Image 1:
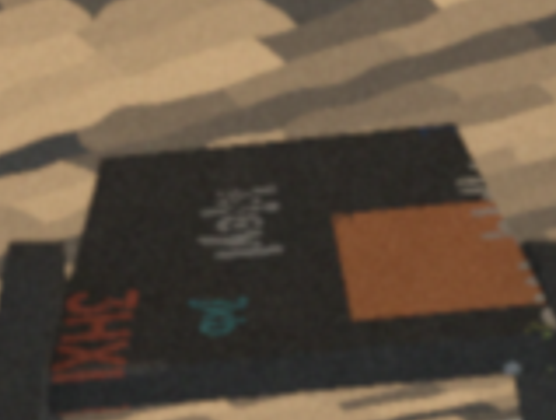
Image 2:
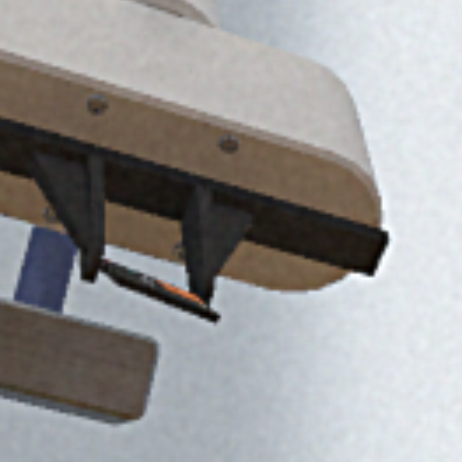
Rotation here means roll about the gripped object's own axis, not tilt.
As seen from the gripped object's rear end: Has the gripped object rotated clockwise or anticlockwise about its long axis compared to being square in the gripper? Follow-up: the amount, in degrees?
6° anticlockwise
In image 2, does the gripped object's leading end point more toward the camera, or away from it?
Toward
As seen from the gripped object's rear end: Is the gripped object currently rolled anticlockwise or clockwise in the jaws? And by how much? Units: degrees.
6° anticlockwise
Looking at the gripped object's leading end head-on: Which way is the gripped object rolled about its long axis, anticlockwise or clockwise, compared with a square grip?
Clockwise
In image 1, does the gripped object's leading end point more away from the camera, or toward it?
Away
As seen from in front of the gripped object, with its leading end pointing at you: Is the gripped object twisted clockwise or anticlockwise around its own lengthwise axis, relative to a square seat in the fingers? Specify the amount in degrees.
6° clockwise
